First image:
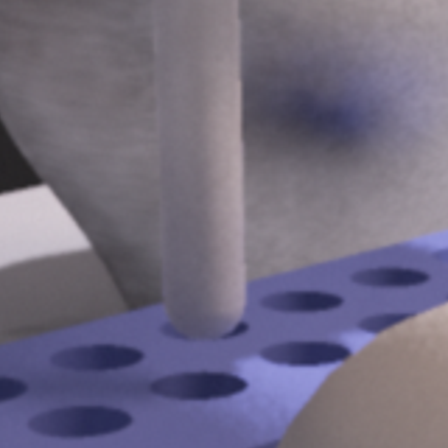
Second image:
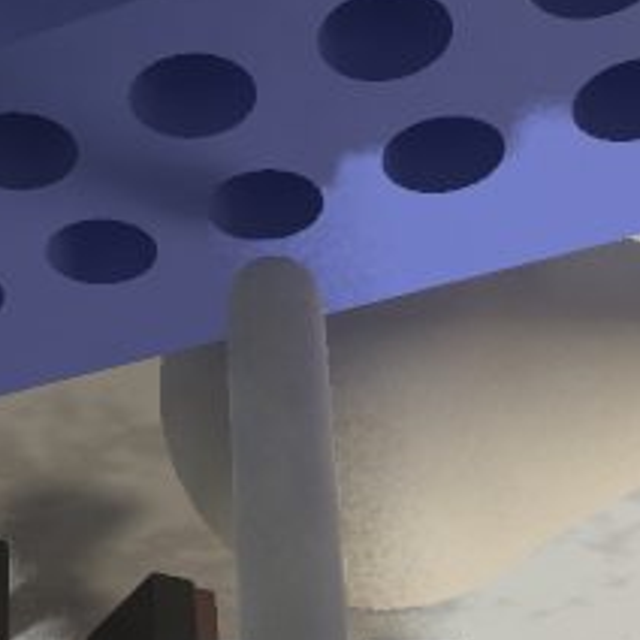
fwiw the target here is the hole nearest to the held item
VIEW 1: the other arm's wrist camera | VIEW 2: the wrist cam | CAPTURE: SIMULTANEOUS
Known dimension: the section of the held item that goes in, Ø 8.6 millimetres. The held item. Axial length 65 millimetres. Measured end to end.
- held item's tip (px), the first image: (205, 338)
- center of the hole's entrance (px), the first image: (199, 385)
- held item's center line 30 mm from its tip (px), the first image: (197, 55)
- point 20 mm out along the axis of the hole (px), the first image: (193, 203)
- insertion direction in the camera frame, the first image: [-0.01, 0.96, 0.28]
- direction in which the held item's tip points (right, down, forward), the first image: [-0.01, 0.96, 0.28]
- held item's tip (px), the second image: (271, 265)
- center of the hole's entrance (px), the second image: (265, 206)
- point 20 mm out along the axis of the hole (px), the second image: (276, 397)
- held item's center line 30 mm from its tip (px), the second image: (290, 572)
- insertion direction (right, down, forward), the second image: [0.00, -0.87, 0.50]
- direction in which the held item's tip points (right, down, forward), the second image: [0.00, -0.87, 0.50]
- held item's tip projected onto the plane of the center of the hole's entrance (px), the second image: (268, 214)
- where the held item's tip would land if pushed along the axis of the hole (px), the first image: (206, 388)

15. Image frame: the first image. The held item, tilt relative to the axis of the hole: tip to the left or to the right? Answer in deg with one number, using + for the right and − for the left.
0

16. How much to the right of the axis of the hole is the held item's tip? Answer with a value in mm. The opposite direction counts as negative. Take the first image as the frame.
1

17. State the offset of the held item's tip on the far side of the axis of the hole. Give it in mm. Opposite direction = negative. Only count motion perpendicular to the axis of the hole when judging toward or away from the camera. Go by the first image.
-1

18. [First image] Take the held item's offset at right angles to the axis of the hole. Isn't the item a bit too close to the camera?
Yes

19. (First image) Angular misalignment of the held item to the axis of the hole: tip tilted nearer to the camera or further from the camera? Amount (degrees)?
0°

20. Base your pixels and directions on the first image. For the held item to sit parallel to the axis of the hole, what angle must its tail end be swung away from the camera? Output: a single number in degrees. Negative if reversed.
0

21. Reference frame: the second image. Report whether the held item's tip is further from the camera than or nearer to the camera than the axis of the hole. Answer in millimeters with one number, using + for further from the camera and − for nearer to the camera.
1
